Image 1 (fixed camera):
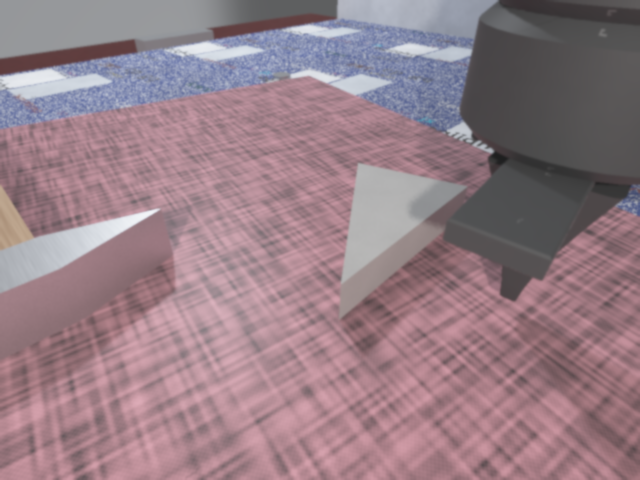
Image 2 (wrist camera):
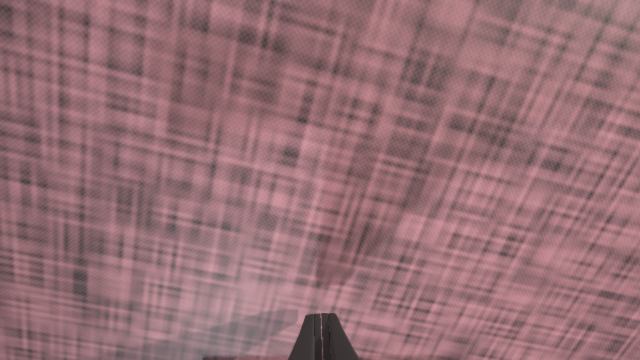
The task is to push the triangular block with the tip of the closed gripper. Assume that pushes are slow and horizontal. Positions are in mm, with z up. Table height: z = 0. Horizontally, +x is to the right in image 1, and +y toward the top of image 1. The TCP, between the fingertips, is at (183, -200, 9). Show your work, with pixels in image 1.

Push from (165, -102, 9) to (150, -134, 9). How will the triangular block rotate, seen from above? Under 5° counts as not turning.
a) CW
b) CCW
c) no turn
Center of mass: (390, 218)
Path: (418, 174) to (401, 202)
Looking along the push, its line passes 1 mm left of the center of mass.
That leaves almost no lever to turn it.
Answer: c
